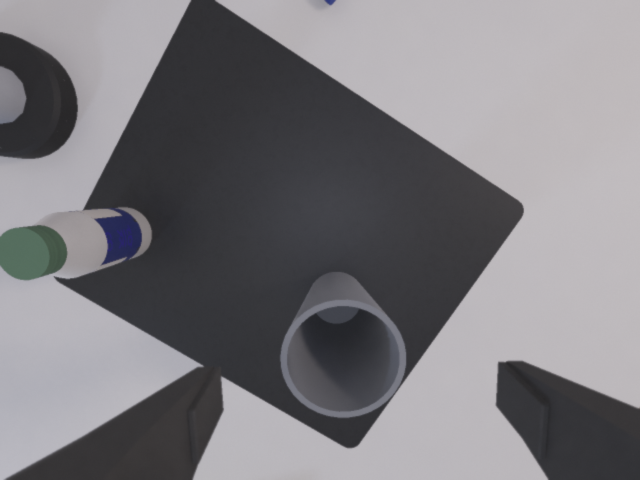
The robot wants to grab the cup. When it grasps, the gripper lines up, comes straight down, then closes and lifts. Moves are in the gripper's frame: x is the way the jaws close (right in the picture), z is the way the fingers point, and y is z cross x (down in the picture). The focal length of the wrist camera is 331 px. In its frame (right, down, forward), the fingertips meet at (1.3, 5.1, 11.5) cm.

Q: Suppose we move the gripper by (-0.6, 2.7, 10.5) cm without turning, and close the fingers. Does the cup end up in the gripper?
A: Yes

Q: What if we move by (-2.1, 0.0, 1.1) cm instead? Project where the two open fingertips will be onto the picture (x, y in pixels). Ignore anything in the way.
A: (176, 372) and (425, 368)

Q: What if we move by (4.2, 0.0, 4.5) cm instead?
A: (336, 332) and (536, 328)

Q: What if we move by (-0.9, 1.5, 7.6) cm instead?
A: (249, 337) and (412, 333)
